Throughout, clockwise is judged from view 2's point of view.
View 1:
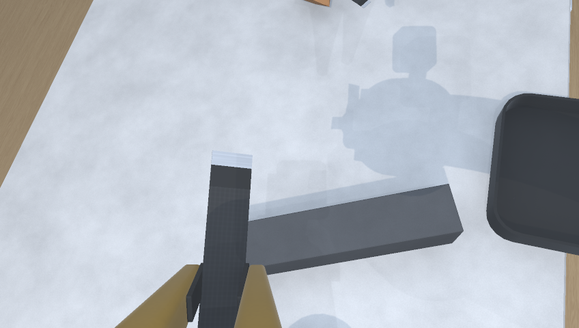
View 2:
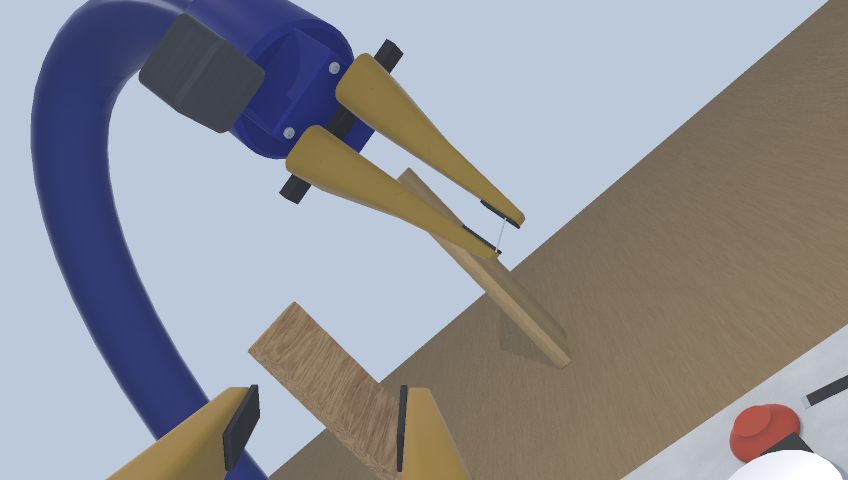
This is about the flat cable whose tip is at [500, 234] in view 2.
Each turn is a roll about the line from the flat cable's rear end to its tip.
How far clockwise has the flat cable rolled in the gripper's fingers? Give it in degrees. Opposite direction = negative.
-20
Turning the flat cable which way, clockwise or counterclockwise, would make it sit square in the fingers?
clockwise
